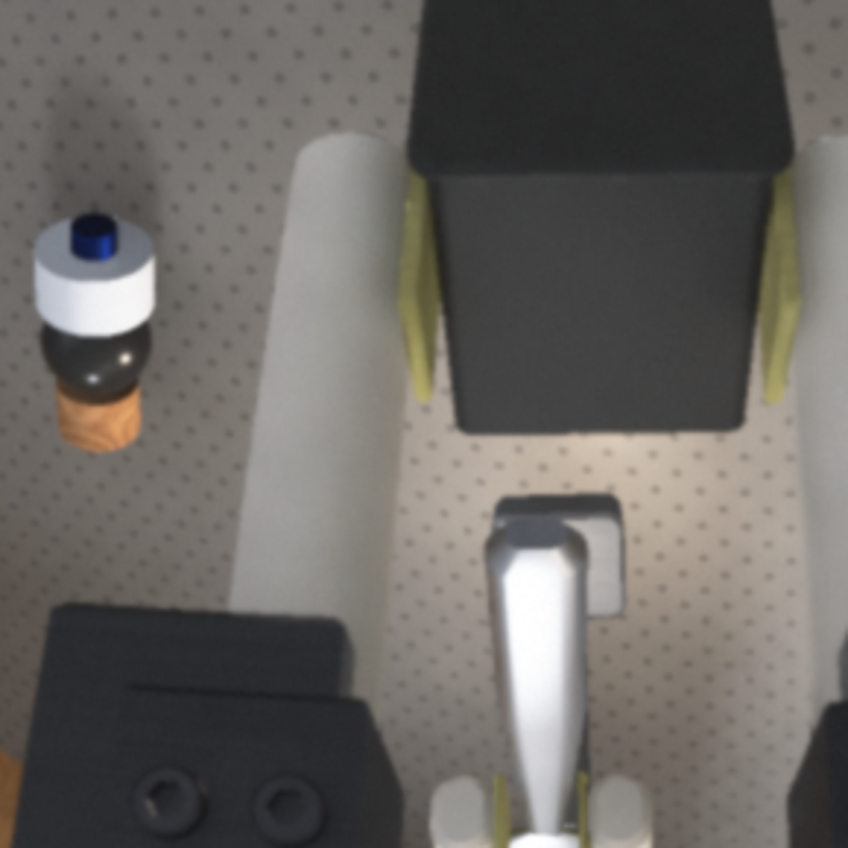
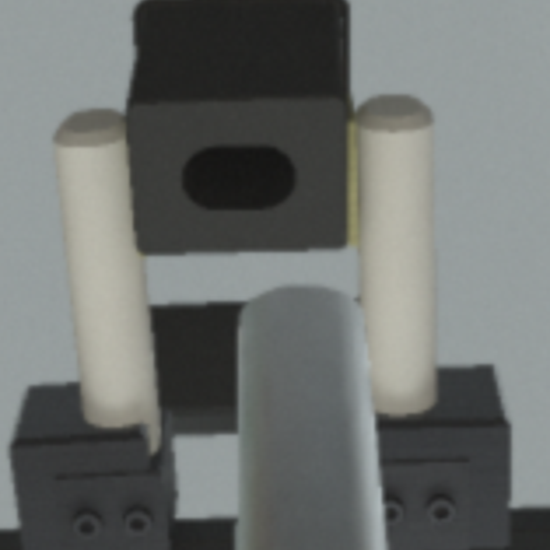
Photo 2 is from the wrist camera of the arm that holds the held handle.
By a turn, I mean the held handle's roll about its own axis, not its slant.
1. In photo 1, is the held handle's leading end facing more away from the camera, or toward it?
toward
